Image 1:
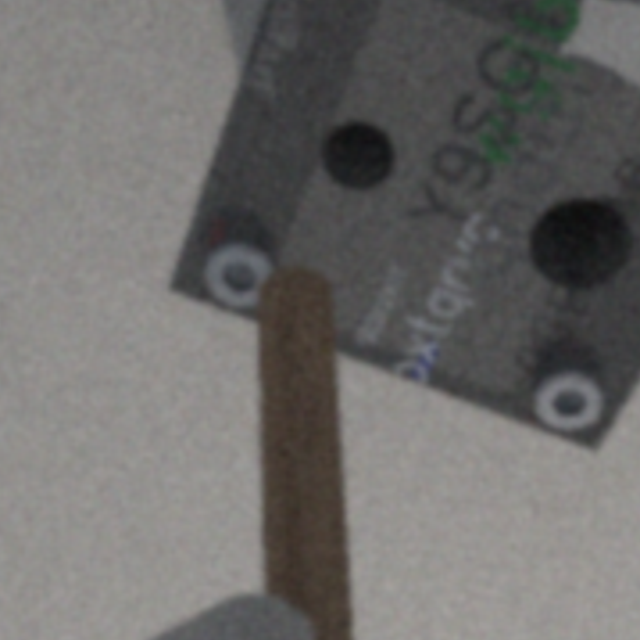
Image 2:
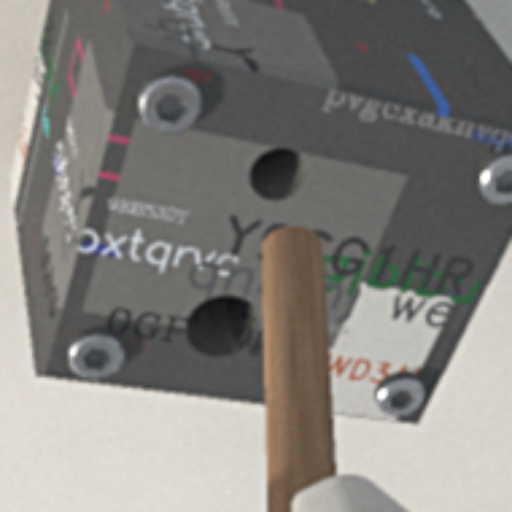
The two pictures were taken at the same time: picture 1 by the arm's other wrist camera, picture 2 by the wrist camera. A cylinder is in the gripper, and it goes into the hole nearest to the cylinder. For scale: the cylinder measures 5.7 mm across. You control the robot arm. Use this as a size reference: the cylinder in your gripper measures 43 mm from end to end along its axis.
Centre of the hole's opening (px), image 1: (358, 156)
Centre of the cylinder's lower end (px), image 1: (294, 295)
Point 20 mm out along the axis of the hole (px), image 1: (330, 285)
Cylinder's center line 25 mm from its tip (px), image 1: (306, 562)
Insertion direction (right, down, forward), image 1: [0.11, -0.67, 0.73]
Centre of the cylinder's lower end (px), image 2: (292, 249)
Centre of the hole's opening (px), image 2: (278, 174)
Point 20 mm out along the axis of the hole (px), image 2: (323, 285)
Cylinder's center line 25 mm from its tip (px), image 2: (301, 463)
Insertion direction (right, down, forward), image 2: [-0.23, -0.68, 0.69]
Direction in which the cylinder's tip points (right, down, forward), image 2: [-0.04, -0.80, 0.60]
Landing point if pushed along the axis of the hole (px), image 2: (254, 152)
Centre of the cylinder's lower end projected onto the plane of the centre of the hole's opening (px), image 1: (322, 181)

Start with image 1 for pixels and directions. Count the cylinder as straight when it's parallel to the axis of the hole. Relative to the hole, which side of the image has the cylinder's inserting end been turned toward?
Left

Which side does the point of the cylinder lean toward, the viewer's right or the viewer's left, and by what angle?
The viewer's left, 11°

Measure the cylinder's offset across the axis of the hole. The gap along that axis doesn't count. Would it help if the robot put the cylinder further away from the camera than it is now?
No

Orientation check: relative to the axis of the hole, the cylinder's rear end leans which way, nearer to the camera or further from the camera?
Further

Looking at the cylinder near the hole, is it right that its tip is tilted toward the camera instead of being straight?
Yes

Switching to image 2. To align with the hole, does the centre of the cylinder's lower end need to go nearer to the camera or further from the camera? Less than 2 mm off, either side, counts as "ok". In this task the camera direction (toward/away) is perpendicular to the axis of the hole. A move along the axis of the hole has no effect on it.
Further

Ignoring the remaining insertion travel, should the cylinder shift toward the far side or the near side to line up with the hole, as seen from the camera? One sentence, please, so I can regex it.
It should shift toward the far side.

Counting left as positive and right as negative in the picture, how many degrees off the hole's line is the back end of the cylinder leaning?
13°
